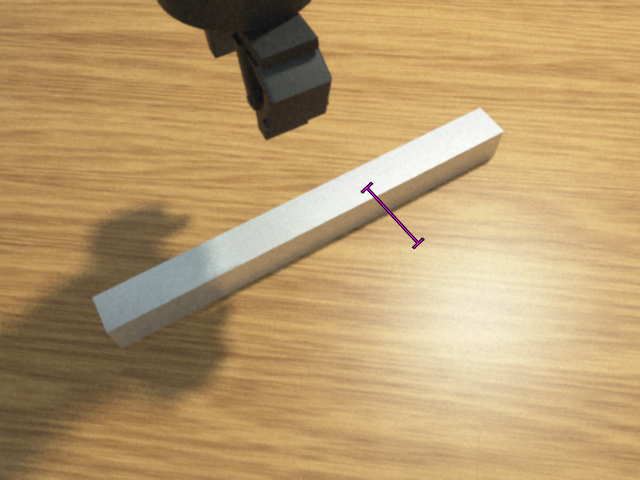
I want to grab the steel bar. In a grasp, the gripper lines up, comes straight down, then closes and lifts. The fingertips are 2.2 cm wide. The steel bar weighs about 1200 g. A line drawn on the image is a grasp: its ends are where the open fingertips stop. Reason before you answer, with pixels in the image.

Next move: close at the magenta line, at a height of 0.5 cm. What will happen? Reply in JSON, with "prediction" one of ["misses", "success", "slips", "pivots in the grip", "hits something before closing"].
Open fingertips: (366, 187) and (418, 243)
Way in: a finger hits the steel bar at (378, 158).
Answer: {"prediction": "hits something before closing"}
